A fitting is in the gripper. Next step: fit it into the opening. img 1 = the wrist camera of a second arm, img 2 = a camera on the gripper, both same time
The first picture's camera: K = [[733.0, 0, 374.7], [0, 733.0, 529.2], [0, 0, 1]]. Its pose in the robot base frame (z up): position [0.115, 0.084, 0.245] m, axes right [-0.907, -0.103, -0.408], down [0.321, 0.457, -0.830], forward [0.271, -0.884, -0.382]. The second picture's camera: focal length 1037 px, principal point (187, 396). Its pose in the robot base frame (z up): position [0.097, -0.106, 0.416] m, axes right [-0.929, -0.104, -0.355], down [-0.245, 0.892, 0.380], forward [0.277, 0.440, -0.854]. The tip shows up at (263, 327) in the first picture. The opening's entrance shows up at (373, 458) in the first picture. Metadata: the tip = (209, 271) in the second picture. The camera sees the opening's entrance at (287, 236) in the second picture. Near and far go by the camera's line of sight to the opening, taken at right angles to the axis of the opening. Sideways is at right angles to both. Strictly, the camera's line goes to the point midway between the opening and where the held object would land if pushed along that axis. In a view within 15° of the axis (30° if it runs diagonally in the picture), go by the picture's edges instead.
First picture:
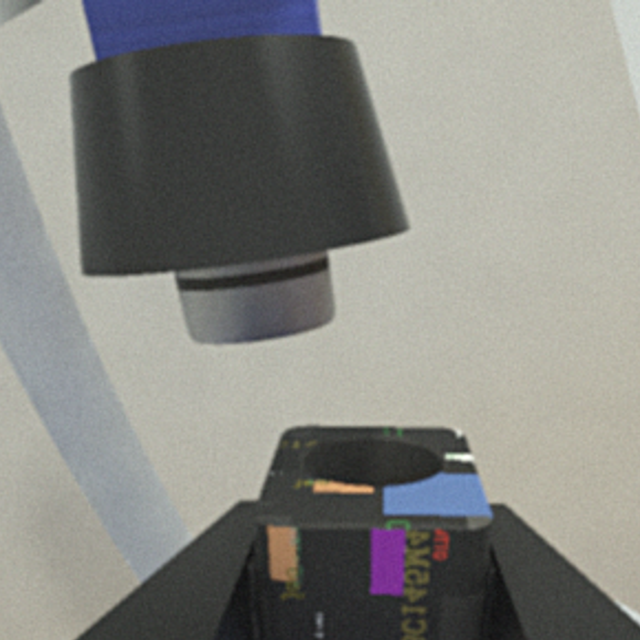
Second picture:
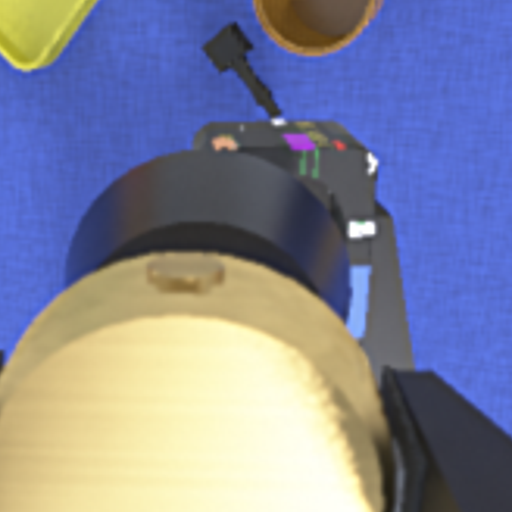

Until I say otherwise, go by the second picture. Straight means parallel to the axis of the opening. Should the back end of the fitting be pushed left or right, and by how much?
Right, 6.8°
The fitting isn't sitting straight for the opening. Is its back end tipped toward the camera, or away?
Toward
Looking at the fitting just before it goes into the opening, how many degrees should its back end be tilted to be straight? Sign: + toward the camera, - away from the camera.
-3.1°
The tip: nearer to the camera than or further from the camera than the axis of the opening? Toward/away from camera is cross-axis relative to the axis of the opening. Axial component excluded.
Nearer
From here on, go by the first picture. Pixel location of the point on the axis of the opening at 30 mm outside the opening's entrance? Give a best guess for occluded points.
(375, 287)
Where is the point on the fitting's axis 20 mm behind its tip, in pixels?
(240, 199)
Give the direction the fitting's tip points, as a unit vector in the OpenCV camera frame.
[0.12, 0.89, 0.44]
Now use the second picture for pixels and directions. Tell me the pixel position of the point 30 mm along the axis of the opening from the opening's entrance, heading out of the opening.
(312, 282)
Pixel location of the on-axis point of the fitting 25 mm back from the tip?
(203, 317)
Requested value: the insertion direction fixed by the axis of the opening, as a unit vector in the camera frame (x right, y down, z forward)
[-0.07, -0.43, 0.90]
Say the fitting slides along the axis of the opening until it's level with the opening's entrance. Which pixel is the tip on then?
(199, 236)
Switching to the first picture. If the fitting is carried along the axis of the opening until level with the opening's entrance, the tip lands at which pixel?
(270, 456)
